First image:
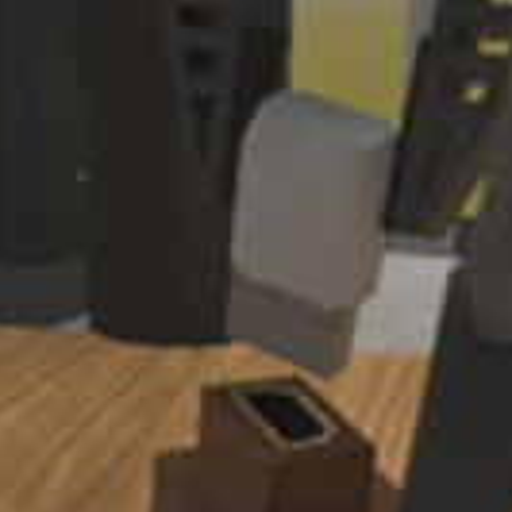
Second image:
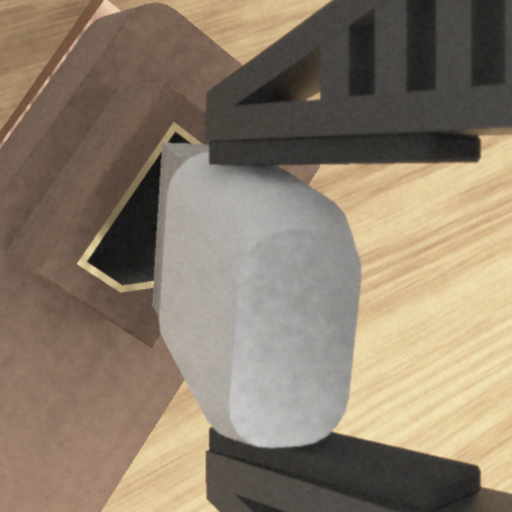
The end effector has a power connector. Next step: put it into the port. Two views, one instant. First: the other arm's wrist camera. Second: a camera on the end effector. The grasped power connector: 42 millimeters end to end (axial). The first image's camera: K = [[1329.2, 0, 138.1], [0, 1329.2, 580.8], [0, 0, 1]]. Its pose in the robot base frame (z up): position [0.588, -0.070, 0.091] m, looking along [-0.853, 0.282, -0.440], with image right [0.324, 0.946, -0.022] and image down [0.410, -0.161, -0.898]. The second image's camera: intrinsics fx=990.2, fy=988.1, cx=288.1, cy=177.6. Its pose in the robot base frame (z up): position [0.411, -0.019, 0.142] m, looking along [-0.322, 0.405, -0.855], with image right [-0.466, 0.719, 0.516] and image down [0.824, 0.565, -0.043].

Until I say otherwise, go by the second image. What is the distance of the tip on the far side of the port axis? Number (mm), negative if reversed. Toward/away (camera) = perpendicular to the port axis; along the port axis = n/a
0
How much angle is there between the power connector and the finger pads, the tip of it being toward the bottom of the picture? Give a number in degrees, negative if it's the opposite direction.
-11.9
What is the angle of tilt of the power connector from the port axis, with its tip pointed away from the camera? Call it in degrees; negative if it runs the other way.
5.9
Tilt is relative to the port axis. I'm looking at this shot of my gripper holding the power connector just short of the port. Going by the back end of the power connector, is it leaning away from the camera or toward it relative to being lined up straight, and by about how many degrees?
Toward the camera, 5.9°
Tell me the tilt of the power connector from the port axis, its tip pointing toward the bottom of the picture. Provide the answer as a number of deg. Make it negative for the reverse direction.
-10.4
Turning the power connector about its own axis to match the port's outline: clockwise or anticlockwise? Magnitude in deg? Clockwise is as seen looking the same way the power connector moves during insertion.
clockwise, 34.4°
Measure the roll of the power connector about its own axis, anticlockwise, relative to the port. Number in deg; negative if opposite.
34.4
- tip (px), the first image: (291, 346)
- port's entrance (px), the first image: (286, 414)
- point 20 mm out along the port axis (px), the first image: (295, 309)
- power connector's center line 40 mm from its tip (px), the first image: (325, 131)
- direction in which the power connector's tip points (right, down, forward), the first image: [-0.05, 0.71, 0.70]
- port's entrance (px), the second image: (160, 215)
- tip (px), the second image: (194, 225)
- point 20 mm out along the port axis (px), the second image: (214, 230)
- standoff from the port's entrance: 13 mm
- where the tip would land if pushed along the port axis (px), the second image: (160, 215)
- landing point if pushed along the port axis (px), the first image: (286, 414)
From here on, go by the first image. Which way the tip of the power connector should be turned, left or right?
It should be turned to the right.
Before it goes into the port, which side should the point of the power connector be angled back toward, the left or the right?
It should be angled back toward the right.
